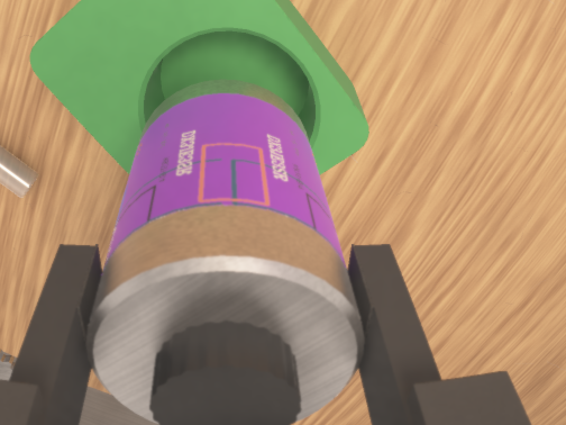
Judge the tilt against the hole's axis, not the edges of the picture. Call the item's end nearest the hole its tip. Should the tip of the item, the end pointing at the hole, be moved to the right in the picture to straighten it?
Yes
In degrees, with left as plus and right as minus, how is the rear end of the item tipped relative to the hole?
-5°
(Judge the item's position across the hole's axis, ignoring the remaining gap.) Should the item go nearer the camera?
Yes
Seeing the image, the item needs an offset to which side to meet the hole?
The left
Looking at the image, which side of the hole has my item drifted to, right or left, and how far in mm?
Right, 0.9 mm
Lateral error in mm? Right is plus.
0.9 mm
